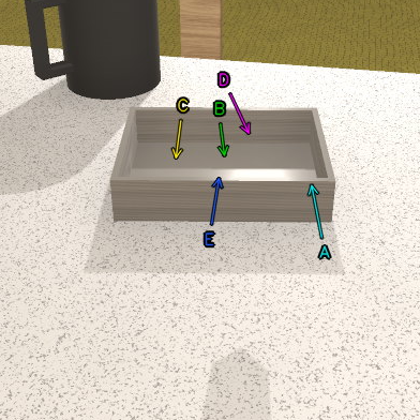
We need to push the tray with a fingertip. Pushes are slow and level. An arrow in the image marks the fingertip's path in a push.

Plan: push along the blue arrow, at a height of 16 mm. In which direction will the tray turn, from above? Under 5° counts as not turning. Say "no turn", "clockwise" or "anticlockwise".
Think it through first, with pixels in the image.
The push goes from [211, 224] to [218, 178].
In the image, it goes mostly up.
The center of mass is at [223, 167]. Projected to the push's height, it's at [223, 157].
The push's line passes through the center of mass.
Pushing up, through the center of mass, slides it with almost no turn.
Answer: no turn
